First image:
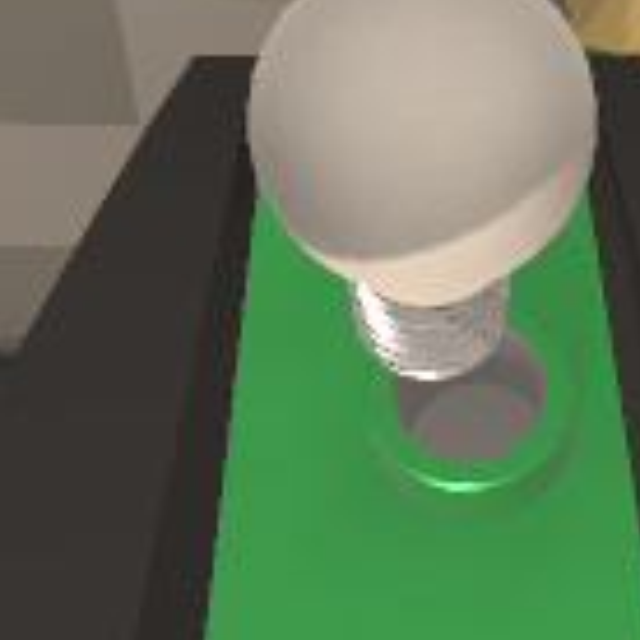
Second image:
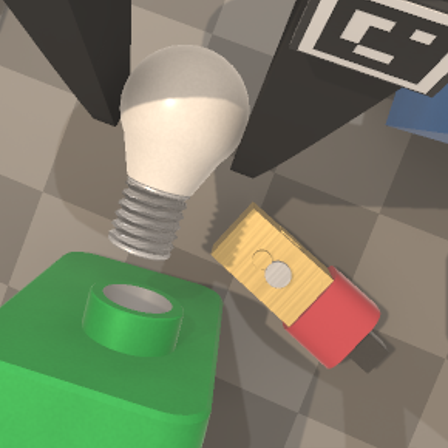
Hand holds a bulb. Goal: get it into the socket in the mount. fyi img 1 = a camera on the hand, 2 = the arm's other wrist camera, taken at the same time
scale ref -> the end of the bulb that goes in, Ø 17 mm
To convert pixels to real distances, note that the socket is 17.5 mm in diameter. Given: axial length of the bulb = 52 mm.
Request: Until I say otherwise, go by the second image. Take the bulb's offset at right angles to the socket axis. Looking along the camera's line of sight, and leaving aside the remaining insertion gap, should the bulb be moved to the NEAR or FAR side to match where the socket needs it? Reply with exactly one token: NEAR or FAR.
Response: NEAR
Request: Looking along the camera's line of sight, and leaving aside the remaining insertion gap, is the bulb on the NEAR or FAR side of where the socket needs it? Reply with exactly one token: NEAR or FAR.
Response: FAR
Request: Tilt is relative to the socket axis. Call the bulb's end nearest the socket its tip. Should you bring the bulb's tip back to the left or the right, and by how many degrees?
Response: The right, 4°
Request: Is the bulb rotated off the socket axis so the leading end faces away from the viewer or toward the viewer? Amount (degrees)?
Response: away, 1°
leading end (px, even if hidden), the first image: (430, 312)
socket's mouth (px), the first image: (468, 386)
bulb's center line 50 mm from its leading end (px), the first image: (418, 27)
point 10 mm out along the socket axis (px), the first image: (460, 345)
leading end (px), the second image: (138, 247)
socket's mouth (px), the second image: (137, 298)
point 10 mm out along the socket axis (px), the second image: (147, 259)
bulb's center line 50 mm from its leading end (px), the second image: (201, 57)
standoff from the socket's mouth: 11 mm
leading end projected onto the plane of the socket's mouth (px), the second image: (127, 290)
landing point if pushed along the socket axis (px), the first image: (439, 360)
